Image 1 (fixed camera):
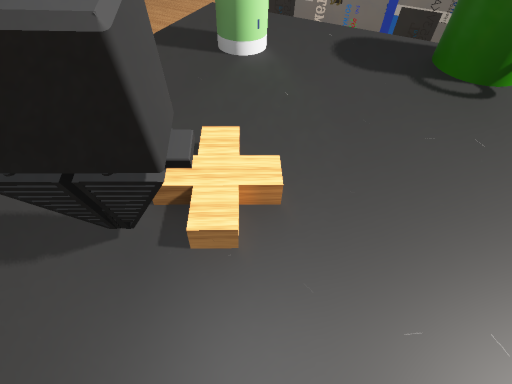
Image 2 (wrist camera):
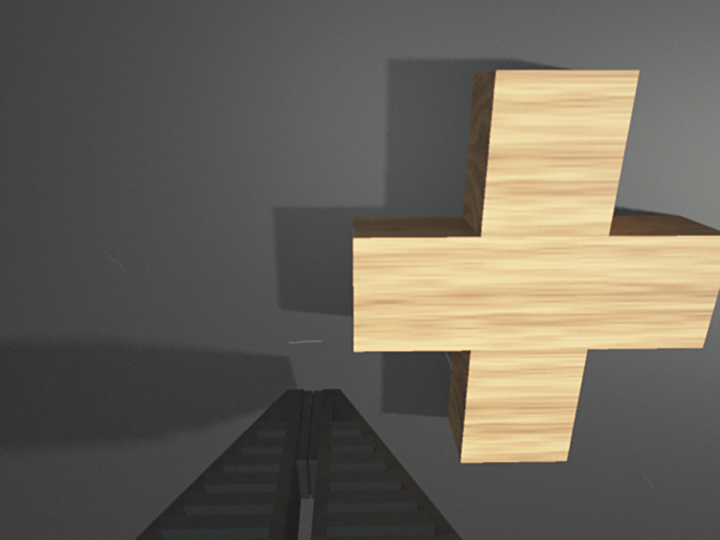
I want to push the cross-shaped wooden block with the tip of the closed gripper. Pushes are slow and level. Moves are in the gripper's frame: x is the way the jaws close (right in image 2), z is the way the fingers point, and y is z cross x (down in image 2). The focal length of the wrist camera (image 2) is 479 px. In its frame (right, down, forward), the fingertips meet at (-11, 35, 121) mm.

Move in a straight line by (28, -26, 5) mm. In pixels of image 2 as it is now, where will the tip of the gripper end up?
(430, 310)

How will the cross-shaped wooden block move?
It slides, and turns clockwise by about 15° (seen from above).
